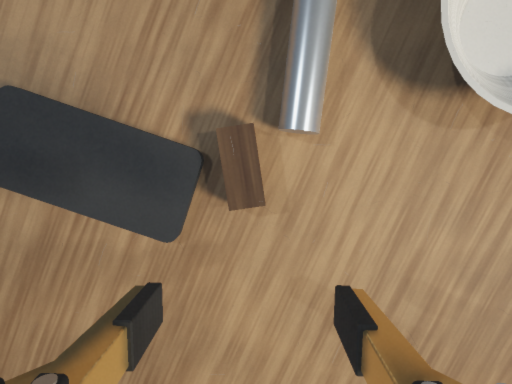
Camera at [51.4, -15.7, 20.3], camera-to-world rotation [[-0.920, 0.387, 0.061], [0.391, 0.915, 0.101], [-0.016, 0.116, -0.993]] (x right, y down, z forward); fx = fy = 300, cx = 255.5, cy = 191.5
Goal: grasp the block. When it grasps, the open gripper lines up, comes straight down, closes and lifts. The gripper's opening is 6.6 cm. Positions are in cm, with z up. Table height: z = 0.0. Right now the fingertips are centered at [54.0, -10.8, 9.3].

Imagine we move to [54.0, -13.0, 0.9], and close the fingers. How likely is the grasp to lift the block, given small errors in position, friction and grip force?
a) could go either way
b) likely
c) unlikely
a

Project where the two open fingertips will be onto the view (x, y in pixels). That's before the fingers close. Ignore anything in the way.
[190, 210] and [290, 211]
